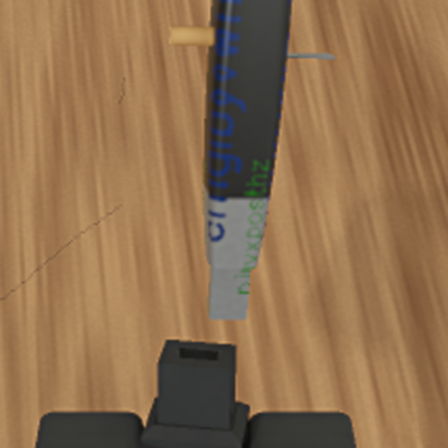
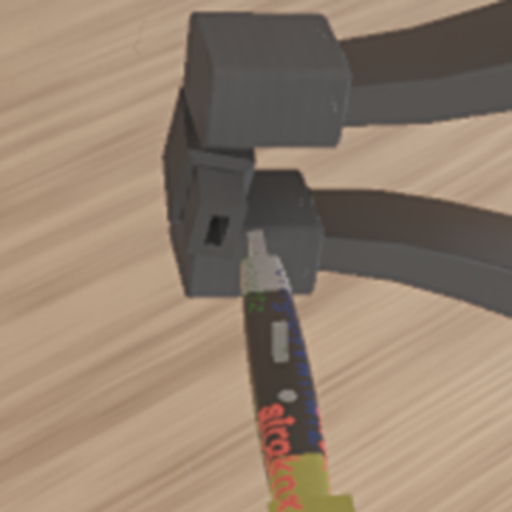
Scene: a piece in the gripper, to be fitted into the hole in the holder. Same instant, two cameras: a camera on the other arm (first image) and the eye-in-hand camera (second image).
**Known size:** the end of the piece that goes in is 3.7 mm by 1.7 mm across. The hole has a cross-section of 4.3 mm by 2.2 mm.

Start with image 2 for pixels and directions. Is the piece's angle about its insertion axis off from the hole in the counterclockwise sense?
Yes.

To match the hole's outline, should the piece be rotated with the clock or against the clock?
with

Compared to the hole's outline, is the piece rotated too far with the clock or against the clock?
against

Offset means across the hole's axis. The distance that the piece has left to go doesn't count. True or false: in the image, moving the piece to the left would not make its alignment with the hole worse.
True

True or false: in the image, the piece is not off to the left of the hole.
True

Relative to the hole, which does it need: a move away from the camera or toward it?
away

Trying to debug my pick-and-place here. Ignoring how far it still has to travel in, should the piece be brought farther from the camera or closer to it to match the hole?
Farther

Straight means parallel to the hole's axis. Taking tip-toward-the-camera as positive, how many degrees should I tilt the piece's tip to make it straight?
2 degrees
